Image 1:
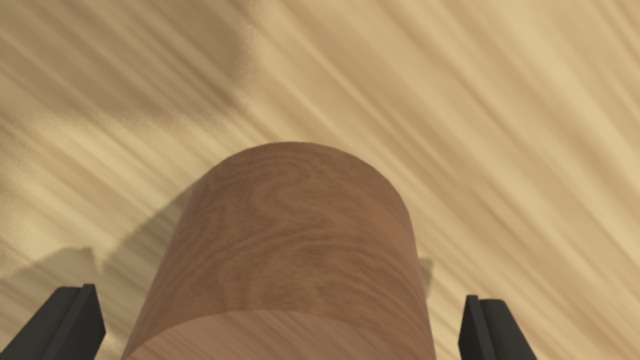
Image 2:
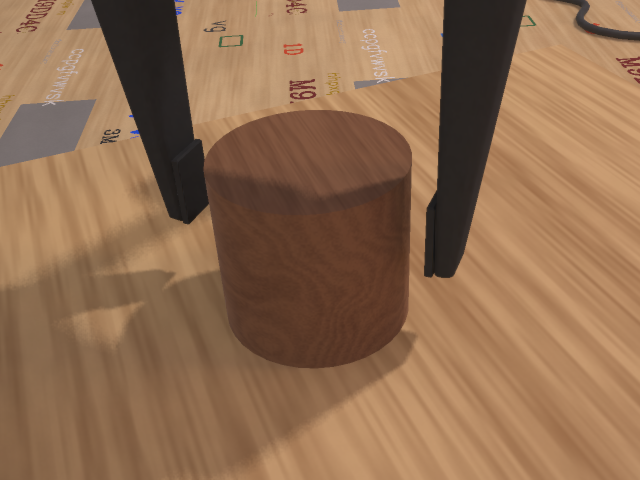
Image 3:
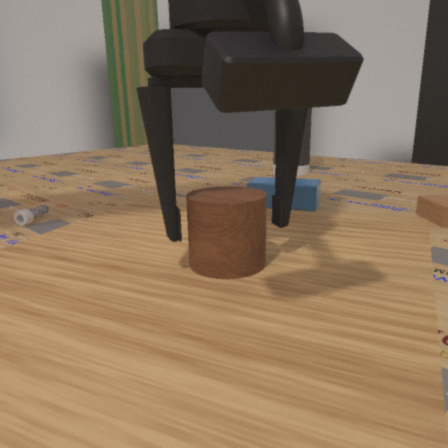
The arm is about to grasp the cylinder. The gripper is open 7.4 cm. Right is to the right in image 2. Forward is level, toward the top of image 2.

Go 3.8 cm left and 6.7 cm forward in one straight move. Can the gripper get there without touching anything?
No.
